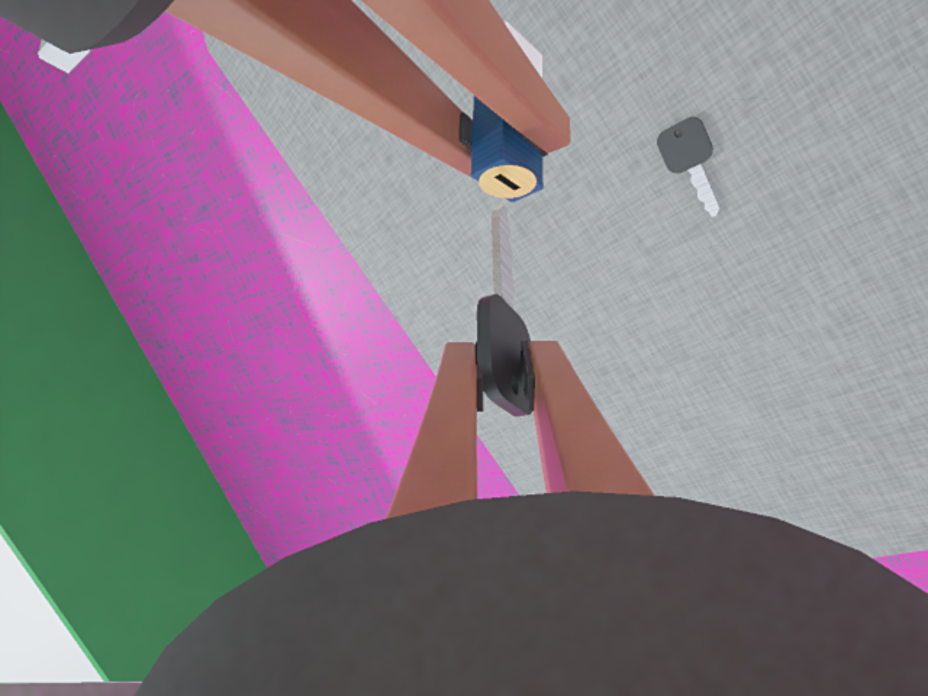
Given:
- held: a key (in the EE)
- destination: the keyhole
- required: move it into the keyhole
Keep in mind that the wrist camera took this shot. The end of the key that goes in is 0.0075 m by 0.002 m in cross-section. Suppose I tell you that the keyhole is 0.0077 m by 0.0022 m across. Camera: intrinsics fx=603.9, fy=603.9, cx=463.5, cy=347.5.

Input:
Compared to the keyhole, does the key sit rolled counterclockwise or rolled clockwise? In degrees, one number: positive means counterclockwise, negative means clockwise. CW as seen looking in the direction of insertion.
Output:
-17

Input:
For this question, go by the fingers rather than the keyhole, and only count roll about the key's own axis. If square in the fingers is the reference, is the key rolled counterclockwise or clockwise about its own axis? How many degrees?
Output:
counterclockwise, 26°

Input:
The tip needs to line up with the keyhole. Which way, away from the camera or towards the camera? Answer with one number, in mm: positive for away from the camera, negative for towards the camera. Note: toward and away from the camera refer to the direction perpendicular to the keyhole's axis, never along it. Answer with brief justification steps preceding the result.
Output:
Tip at [501, 208], keyhole at [507, 182]
Gap along the axis ≈ 5.4 mm
Pushed straight in, it lands at [501, 189]
Its miss has a component of 6.9 px away from the camera
Scale that way ≈ 2.36 px/mm
Offset = 6.9 / 2.36 = 2.9 mm
So: -2.9

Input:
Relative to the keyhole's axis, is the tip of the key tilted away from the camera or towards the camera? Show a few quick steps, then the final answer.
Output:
If it were straight, the key would be seen about 59° from end-on
It's seen about 53° from end-on
Its tail end leans 59 - 53 = 6° towards the camera, so its tip points away from the camera
So: away

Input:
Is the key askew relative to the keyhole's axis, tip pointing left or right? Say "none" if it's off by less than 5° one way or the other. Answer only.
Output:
none

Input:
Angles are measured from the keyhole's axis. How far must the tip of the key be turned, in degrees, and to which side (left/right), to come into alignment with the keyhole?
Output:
3 degrees, right
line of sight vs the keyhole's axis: 57°
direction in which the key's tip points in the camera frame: [-0.01, -0.91, 0.41]
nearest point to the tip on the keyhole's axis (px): [507, 202]
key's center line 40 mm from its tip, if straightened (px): [498, 370]
